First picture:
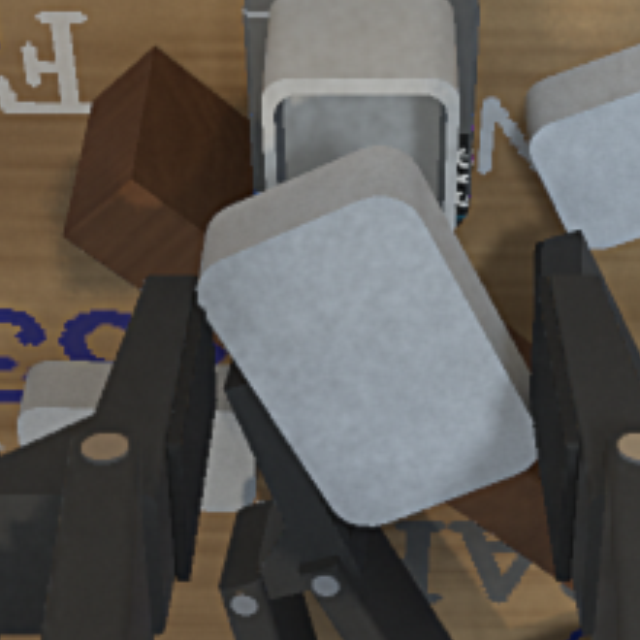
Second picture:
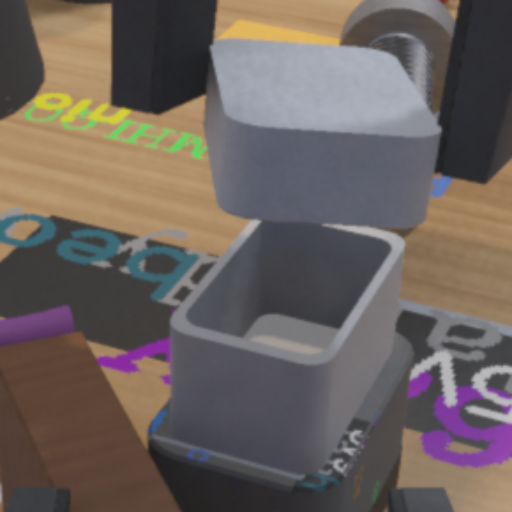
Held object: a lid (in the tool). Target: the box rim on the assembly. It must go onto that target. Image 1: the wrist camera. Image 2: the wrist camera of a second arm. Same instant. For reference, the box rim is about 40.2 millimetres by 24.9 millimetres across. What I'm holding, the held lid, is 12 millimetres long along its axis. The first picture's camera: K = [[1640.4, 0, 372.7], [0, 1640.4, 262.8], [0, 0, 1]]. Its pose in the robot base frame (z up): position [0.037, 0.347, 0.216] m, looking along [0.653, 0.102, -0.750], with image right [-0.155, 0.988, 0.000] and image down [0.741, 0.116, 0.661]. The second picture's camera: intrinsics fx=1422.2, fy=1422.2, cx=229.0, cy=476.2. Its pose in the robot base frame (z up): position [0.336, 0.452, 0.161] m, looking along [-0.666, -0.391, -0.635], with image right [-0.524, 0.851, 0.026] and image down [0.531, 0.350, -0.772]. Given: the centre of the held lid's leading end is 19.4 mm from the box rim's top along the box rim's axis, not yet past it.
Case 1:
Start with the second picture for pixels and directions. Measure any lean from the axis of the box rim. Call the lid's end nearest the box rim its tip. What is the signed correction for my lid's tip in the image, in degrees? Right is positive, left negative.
3°
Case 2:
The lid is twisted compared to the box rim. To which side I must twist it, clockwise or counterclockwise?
Clockwise
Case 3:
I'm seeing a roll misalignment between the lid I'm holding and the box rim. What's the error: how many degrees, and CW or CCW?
26° CCW
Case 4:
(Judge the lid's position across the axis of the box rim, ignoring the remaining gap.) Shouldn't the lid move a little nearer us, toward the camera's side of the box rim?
No
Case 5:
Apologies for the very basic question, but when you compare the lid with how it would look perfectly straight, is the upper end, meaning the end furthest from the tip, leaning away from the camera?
Yes
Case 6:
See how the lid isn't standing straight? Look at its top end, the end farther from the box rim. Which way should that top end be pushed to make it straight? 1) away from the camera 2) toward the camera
2
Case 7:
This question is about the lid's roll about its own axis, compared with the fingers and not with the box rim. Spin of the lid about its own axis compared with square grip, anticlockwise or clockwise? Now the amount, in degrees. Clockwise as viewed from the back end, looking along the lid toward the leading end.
Anticlockwise, 26 deg
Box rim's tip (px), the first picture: [361, 203]
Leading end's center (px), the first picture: [373, 314]
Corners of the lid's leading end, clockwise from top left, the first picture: [190, 222], [399, 131], [545, 399], [351, 474]
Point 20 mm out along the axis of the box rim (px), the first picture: [360, 307]
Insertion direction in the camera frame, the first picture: [0.00, -0.66, 0.75]
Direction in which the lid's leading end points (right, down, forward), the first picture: [0.00, -0.53, 0.85]
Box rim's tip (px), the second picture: [292, 280]
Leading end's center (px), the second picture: [307, 169]
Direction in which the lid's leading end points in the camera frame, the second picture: [-0.09, 0.86, 0.51]
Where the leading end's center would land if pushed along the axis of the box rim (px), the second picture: [299, 287]
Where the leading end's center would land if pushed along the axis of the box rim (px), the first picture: [373, 213]
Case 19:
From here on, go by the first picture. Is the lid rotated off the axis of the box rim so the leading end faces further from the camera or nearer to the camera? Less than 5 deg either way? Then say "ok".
Further
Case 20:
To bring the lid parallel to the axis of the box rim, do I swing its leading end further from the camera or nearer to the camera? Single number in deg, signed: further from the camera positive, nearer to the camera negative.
-9
